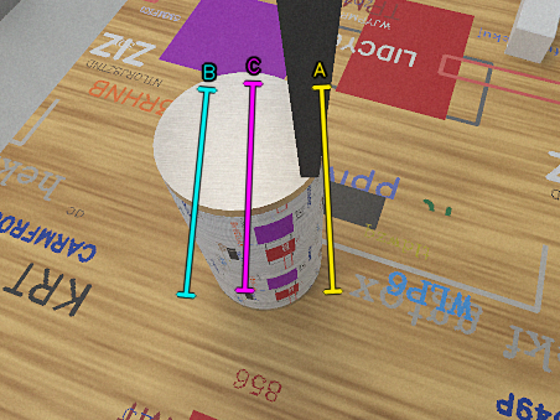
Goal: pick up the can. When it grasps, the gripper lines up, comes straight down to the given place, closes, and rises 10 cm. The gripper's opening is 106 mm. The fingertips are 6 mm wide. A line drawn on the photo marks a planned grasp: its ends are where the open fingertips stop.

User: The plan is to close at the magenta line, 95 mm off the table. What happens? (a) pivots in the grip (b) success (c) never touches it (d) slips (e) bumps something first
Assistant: b
